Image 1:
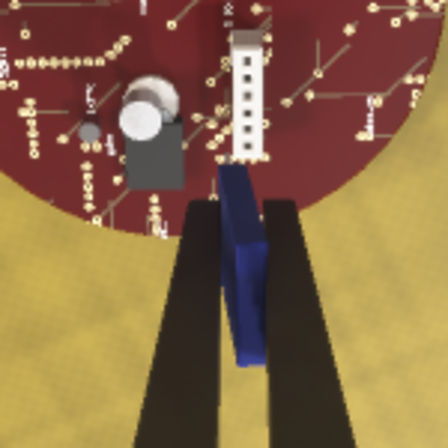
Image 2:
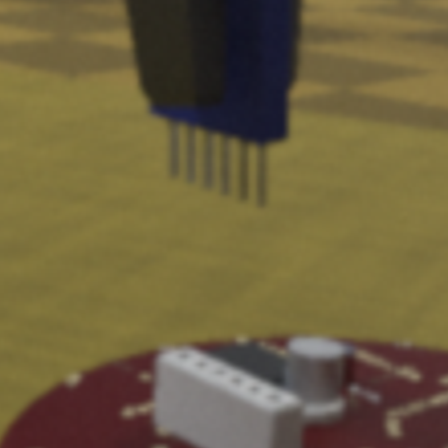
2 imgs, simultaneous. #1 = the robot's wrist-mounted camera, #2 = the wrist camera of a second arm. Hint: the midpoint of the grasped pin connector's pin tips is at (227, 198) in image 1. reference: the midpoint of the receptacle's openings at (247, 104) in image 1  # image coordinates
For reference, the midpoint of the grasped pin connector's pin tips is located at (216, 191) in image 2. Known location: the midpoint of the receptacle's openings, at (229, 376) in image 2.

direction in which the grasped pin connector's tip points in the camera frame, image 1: [-0.09, -0.41, 0.91]
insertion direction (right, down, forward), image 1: [0.01, -0.42, 0.91]
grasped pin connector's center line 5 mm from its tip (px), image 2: (216, 142)
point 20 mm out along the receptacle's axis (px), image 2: (245, 175)
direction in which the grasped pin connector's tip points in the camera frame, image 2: [0.02, 0.93, 0.36]
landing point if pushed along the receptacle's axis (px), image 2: (204, 349)
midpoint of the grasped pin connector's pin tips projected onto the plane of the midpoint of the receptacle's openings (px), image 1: (227, 148)
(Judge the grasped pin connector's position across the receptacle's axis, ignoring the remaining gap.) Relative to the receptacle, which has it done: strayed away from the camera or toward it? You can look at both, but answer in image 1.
away
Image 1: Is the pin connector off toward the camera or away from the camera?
away from the camera
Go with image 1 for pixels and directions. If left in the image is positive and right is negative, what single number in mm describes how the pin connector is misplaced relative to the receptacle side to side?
+3 mm
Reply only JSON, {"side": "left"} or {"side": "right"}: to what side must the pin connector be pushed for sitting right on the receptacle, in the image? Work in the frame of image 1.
{"side": "right"}
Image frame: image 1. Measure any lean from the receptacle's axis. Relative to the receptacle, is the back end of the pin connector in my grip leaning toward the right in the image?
Yes
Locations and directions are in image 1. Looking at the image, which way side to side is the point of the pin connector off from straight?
Left
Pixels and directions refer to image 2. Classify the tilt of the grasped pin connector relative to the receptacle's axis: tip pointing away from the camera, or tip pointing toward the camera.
away
